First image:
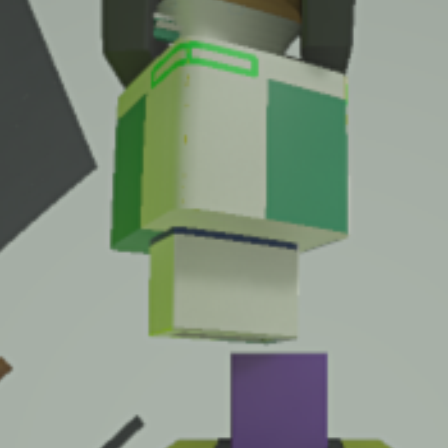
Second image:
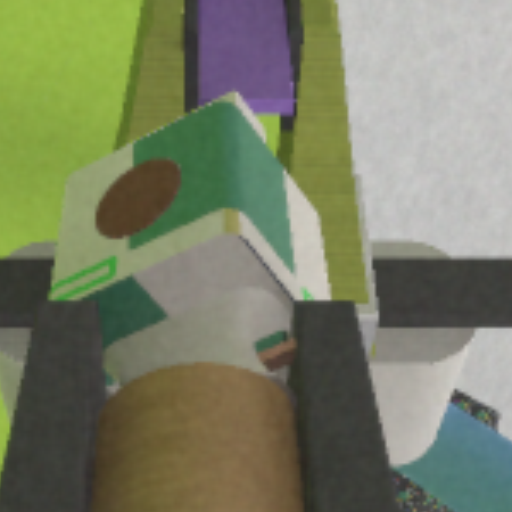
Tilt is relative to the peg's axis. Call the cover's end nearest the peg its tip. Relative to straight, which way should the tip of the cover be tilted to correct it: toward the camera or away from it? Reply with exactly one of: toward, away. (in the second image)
toward
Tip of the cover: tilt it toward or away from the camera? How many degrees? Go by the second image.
Toward, 6.4°
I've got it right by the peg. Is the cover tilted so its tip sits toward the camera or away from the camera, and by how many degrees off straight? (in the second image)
Tip away from the camera, 6.4°
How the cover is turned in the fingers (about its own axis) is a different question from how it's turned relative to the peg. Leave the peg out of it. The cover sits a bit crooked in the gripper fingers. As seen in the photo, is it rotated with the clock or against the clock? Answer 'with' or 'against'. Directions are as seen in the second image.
against
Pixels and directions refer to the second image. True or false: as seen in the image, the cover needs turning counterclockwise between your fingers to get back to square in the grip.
False
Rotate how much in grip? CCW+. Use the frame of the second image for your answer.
-31.6°
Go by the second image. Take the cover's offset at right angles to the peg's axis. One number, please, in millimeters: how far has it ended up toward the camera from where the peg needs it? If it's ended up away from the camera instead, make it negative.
-4 mm
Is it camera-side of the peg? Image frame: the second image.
No.
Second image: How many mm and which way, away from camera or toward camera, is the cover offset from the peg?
4 mm away from the camera.
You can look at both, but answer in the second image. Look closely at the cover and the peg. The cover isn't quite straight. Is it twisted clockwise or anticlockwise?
anticlockwise
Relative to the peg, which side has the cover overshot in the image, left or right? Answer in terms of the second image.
Left
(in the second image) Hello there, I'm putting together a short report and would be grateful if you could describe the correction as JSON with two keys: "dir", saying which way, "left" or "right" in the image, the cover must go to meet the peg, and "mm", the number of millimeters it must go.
{"dir": "right", "mm": 8}
